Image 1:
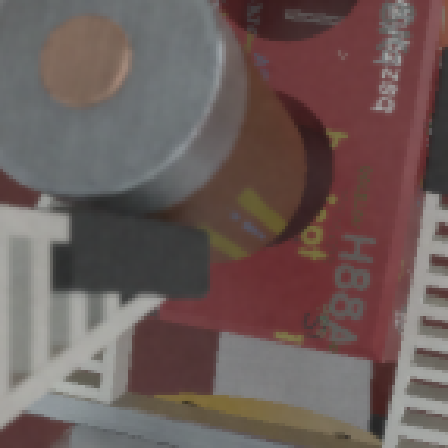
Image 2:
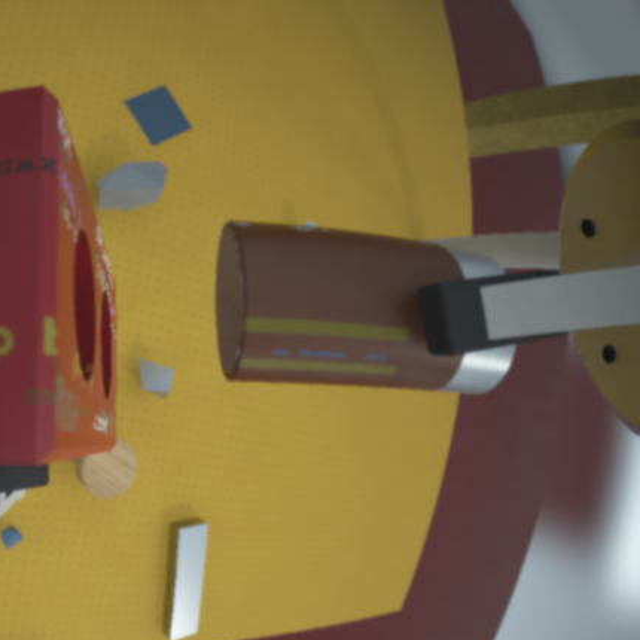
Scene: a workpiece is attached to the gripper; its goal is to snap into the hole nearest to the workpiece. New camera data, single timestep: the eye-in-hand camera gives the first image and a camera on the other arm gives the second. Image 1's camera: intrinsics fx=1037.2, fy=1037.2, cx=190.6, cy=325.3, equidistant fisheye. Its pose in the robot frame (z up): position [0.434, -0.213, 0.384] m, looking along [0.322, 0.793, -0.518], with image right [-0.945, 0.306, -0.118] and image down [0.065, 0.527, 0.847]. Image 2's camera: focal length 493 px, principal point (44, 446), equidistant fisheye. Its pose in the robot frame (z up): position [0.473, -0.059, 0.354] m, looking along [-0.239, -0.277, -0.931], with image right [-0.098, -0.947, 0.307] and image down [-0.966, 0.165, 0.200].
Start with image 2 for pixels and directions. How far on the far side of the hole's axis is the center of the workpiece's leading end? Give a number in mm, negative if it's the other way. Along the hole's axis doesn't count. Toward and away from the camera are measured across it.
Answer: -5
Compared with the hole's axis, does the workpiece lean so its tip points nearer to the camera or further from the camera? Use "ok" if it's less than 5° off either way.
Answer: ok
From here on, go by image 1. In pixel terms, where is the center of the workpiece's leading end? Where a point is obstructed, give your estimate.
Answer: (214, 171)
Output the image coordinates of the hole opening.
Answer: (252, 167)
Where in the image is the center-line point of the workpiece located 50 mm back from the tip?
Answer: (87, 62)
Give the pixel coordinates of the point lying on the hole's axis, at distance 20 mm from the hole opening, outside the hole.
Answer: (222, 143)
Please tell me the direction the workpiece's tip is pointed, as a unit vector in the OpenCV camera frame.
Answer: [0.26, 0.07, 0.96]
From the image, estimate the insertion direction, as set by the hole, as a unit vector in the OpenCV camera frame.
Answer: [0.27, 0.02, 0.96]
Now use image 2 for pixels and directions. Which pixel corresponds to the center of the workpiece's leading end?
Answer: (226, 300)
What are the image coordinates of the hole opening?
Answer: (86, 305)
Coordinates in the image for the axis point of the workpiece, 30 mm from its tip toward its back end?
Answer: (390, 312)
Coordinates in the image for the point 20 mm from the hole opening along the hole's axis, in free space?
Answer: (203, 304)
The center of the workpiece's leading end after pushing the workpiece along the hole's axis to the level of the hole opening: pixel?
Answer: (82, 301)
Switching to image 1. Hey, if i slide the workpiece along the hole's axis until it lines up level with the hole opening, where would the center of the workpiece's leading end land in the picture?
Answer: (250, 195)
